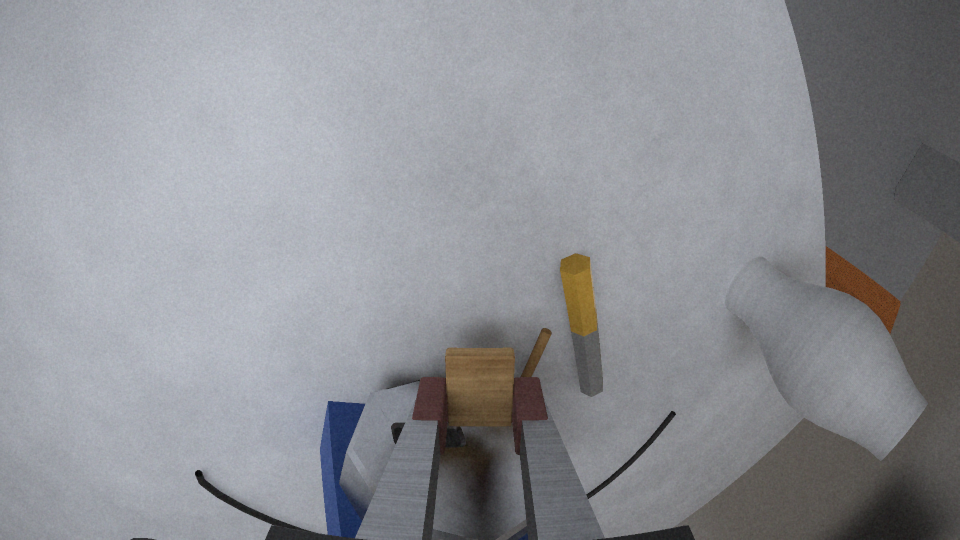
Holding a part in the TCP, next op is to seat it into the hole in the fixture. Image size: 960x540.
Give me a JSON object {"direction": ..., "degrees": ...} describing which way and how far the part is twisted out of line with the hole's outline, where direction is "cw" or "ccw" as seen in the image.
{"direction": "cw", "degrees": 20}
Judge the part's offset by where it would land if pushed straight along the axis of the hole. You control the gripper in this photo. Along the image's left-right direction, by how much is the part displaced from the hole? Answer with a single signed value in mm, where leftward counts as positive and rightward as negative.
-13 mm
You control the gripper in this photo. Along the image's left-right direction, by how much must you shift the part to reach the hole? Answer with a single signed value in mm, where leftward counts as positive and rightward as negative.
+13 mm
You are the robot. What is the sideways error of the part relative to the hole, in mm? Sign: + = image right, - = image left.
+13 mm
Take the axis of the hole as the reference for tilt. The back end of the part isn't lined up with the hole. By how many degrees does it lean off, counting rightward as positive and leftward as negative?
-21°
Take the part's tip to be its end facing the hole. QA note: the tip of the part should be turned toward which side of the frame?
Left
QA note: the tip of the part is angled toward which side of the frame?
Right
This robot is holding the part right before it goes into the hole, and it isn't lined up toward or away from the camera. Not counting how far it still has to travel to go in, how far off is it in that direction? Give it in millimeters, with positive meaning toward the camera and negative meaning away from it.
-11 mm
